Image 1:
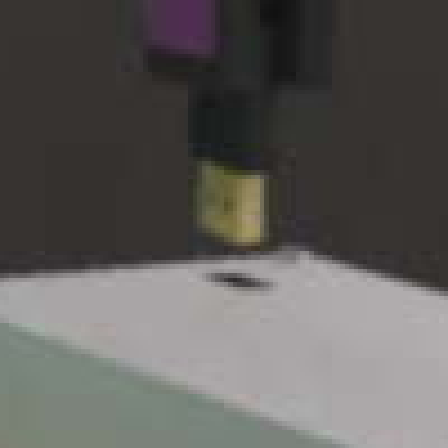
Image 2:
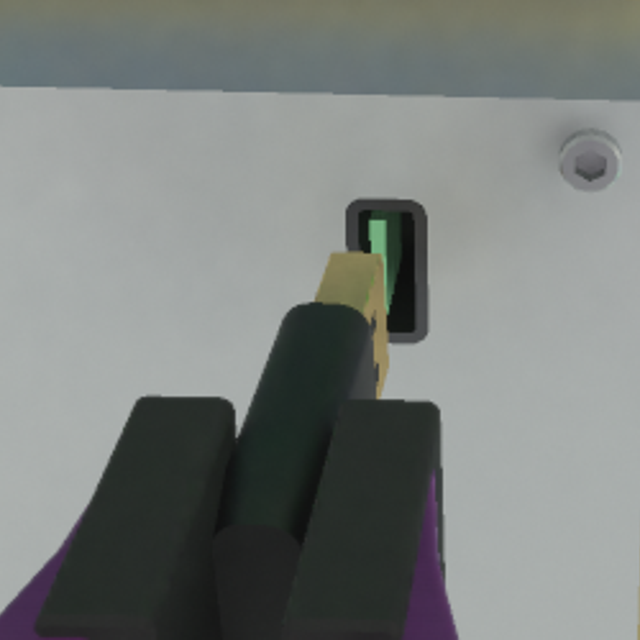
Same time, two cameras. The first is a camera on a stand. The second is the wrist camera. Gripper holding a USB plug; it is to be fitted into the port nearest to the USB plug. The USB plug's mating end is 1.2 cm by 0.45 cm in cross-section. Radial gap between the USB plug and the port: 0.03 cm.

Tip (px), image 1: (230, 234)
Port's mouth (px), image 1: (238, 281)
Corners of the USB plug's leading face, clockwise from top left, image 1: (198, 227), (222, 224), (261, 241), (238, 244)
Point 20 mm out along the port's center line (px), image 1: (240, 160)
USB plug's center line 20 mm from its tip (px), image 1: (232, 115)
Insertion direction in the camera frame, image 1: [0.00, 0.99, 0.14]
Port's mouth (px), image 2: (387, 272)
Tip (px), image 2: (360, 309)
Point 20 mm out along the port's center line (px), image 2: (356, 394)
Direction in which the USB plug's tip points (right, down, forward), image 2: [0.07, -0.44, 0.90]
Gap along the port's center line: 0.0078 m
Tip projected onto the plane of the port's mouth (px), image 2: (372, 265)
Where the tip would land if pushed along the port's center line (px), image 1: (229, 281)
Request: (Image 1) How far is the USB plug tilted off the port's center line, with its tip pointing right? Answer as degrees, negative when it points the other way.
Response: 0
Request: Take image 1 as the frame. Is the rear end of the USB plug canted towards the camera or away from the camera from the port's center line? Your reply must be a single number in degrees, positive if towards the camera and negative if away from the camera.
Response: 6
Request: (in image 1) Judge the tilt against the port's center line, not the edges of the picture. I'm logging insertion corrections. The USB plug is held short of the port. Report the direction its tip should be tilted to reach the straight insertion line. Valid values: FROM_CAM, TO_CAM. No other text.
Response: TO_CAM
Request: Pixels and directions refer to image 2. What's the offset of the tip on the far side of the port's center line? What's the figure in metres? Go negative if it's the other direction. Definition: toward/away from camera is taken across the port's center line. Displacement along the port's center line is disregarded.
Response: -0.0003
